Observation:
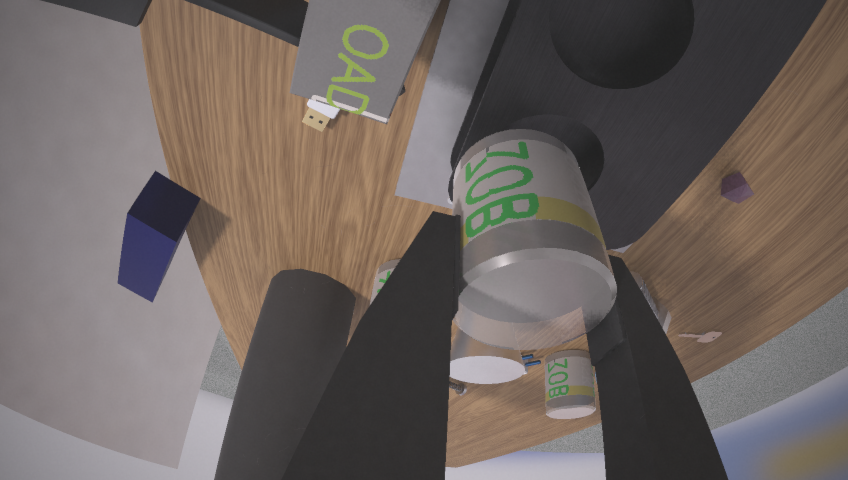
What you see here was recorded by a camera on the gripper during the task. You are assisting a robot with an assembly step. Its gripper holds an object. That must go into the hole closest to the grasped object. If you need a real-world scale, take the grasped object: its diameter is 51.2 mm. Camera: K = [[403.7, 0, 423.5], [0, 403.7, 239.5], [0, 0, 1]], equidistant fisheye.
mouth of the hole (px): (543, 166)
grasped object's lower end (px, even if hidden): (517, 181)
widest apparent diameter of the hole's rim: 123 px
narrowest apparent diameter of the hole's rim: 93 px
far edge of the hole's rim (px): (547, 208)
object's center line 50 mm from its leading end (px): (530, 280)
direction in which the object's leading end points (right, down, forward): [0.08, -0.72, 0.69]
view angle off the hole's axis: 42°
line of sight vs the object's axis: 38°
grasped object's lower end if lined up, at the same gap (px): (547, 187)
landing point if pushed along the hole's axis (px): (515, 160)
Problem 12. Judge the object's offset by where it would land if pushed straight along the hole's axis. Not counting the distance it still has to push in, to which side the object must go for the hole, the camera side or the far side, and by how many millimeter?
To the far side, 5 mm.
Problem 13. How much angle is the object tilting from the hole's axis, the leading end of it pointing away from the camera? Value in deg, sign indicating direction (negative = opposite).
+5
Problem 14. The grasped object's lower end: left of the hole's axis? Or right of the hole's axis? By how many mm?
left, 12 mm
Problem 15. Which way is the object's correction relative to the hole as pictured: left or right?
Right
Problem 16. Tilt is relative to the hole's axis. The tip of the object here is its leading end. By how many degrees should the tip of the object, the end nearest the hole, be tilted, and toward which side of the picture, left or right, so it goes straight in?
3° to the right
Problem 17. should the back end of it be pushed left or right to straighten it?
left
